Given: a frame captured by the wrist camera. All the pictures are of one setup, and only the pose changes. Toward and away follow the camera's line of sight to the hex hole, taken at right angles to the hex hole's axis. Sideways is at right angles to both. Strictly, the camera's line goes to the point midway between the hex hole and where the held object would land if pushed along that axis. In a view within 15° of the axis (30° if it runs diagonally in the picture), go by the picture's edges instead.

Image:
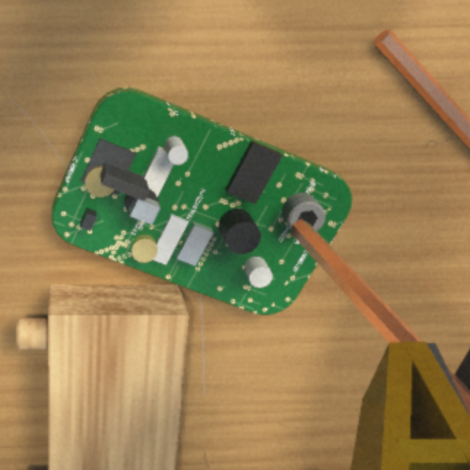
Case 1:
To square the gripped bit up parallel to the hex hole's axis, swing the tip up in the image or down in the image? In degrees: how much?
2.9° down
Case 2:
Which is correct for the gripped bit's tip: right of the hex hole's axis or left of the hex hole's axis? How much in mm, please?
4.9 mm left
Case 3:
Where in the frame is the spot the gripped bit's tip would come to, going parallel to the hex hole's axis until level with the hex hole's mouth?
(284, 207)
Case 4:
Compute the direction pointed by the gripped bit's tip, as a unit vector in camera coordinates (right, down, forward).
[-0.12, -0.48, 0.87]

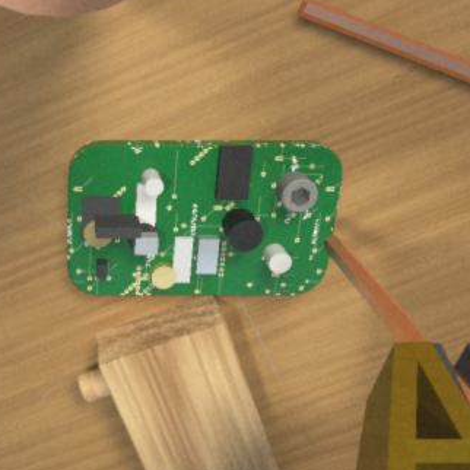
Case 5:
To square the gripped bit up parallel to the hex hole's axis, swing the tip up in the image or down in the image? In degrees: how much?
0.4° up
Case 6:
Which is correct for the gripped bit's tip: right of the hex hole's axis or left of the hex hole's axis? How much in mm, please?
2.2 mm right
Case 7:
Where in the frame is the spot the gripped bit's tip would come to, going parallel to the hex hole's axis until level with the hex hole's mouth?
(308, 215)
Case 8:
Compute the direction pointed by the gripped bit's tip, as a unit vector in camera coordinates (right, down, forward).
[0.01, -0.41, 0.91]

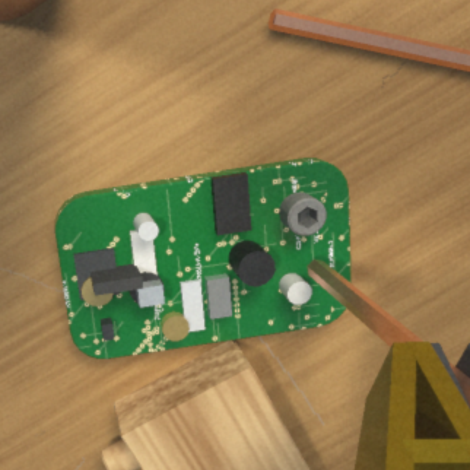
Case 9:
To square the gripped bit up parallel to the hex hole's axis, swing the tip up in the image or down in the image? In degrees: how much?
0.0°
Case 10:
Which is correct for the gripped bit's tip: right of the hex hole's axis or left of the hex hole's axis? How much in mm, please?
2.5 mm right
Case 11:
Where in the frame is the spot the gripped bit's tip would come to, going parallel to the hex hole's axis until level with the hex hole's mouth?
(315, 267)
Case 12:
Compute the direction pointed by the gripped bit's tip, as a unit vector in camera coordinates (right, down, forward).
[-0.04, -0.31, 0.95]

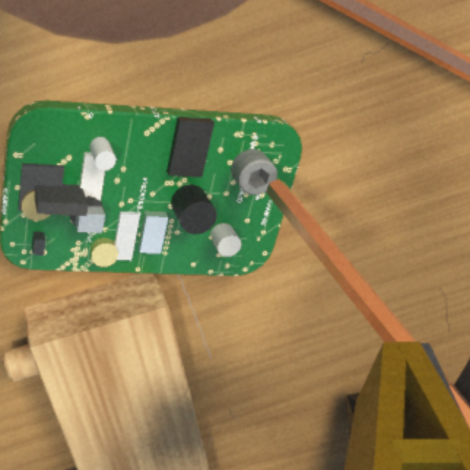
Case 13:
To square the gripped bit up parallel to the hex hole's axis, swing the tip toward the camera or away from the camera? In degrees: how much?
11.3° away
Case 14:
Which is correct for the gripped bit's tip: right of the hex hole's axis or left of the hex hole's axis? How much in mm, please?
1.2 mm right
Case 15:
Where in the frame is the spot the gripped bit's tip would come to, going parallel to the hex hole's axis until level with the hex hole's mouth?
(259, 168)
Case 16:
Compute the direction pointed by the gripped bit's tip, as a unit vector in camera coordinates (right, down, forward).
[-0.24, -0.64, 0.73]

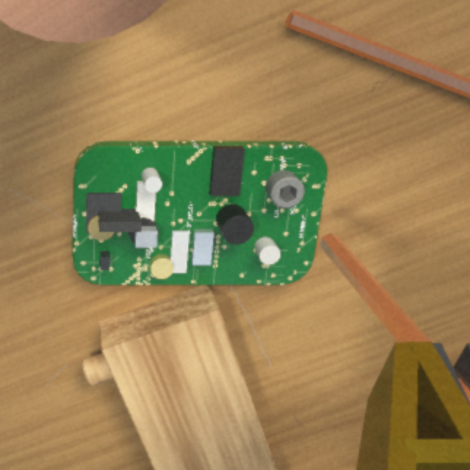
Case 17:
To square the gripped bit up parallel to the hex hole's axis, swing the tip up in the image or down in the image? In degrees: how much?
0.0°
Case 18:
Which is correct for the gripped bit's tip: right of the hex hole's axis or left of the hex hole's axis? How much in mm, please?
0.0 mm
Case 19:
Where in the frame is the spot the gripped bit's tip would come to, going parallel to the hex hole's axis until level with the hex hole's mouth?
(288, 193)
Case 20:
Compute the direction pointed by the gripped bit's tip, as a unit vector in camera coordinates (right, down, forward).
[0.00, -0.42, 0.91]

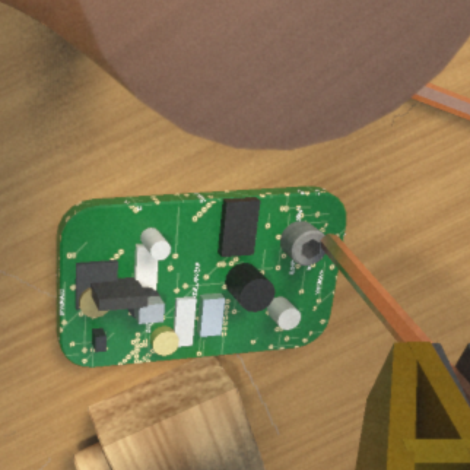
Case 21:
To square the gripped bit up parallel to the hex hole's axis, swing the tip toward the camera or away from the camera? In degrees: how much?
7.8° toward
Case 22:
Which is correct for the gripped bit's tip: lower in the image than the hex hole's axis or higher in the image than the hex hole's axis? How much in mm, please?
3.1 mm higher
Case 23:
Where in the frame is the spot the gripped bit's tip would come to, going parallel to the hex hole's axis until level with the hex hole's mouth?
(327, 240)
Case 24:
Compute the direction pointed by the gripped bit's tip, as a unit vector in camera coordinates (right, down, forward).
[0.00, -0.42, 0.91]
